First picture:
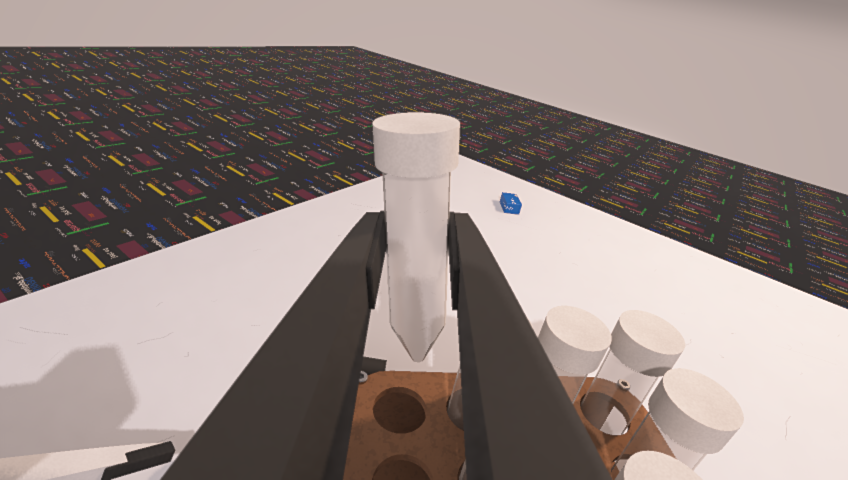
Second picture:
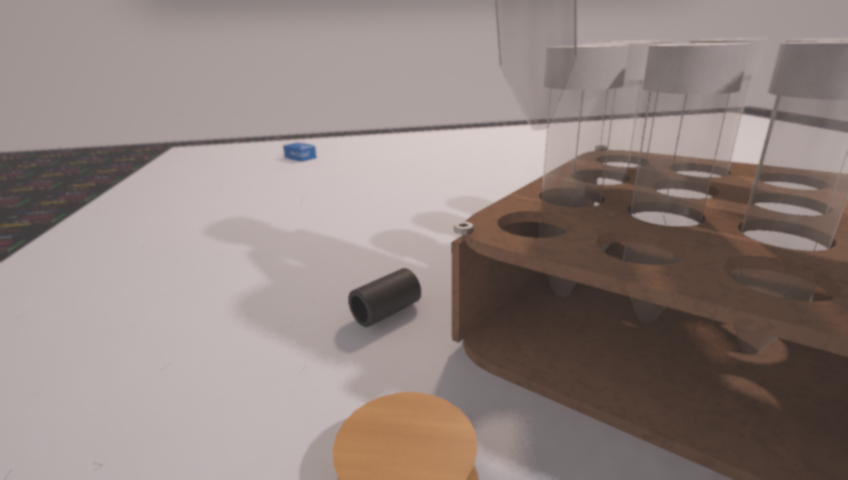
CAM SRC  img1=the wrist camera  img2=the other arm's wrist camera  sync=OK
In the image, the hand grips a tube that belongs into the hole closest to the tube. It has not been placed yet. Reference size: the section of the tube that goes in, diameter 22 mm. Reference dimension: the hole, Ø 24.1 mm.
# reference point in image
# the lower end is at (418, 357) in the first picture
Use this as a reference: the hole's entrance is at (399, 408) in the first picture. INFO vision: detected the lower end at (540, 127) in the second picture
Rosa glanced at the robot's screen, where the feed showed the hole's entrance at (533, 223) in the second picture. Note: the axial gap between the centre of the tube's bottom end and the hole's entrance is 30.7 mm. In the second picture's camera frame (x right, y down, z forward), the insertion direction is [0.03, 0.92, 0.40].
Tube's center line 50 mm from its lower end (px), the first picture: (417, 253)
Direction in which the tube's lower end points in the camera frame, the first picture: [-0.01, 0.88, 0.48]
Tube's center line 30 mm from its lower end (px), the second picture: (535, 23)
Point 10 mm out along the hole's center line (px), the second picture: (535, 194)
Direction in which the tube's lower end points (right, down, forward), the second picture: [0.16, 0.87, 0.47]
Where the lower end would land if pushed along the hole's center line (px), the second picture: (533, 219)
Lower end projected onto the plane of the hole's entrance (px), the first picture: (408, 405)
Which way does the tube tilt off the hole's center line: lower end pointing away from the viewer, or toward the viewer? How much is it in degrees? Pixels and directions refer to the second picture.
Away, 6 degrees
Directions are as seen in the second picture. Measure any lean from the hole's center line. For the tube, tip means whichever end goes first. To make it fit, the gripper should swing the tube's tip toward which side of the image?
Left
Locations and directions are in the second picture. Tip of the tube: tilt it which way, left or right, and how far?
6° to the left
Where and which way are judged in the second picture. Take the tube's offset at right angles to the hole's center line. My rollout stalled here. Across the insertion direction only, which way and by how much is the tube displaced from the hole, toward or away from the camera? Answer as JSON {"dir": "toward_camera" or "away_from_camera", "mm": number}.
{"dir": "away_from_camera", "mm": 4}
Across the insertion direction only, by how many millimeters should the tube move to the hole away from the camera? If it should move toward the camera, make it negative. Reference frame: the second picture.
-4 mm
